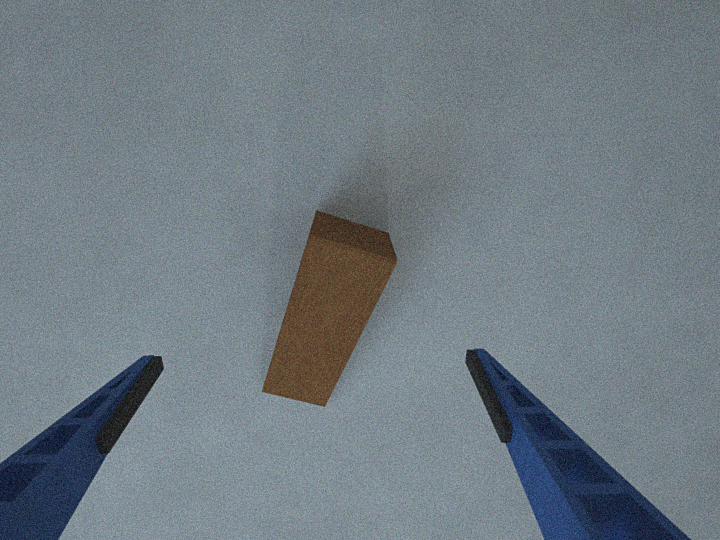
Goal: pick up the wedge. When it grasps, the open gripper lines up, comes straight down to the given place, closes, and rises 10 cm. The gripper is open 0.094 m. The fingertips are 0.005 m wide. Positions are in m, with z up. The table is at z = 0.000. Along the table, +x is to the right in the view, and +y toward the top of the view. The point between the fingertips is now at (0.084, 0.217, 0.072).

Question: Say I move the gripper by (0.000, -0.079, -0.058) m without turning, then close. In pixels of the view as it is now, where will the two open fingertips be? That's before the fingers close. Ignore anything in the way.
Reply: (235, 427) and (420, 422)

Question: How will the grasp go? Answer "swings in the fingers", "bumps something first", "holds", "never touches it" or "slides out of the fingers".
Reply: never touches it
